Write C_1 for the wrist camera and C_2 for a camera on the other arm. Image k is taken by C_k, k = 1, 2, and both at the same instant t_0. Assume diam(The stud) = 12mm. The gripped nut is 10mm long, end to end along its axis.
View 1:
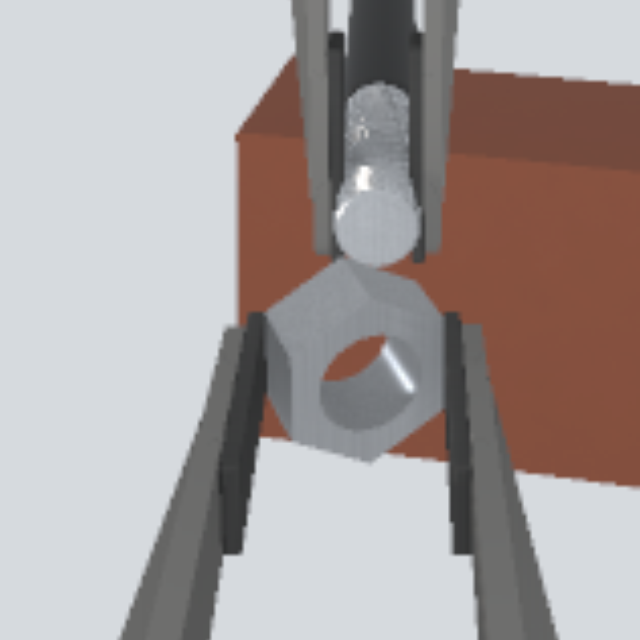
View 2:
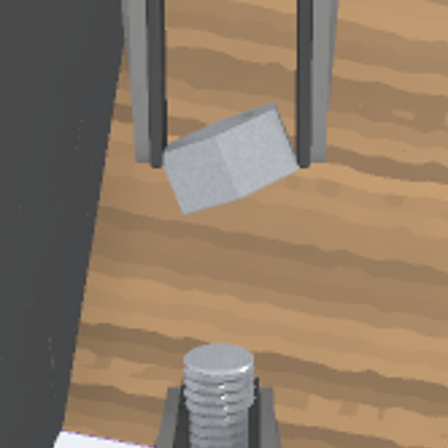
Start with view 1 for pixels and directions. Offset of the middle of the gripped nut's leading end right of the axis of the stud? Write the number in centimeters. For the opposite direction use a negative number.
-0.39
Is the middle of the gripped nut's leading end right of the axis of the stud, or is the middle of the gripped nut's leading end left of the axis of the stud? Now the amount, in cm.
left, 0.39 cm
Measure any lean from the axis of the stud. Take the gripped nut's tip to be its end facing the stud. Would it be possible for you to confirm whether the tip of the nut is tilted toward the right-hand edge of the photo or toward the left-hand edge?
It is tilted toward the left-hand edge.
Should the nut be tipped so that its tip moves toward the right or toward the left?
Its tip should move toward the right.
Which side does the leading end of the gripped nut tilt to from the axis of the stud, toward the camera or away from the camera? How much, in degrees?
toward, 4 deg
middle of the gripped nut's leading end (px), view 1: (340, 335)
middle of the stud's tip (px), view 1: (376, 229)
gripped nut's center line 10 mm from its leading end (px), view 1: (370, 382)
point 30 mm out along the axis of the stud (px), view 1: (373, 335)
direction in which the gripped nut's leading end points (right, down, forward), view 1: [-0.35, -0.32, 0.88]
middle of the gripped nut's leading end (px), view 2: (242, 186)
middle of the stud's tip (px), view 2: (218, 356)
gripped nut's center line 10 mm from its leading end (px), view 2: (218, 128)
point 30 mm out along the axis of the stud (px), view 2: (217, 180)
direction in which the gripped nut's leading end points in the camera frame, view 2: [0.37, 0.92, 0.13]
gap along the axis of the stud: 2.88 cm
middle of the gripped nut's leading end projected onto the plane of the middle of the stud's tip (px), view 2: (242, 355)
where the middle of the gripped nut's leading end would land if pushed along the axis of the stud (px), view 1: (348, 233)
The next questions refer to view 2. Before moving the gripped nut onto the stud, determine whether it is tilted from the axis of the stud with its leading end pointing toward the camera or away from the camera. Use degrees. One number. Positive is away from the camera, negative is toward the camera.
-6
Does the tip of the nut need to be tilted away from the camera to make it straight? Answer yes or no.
yes
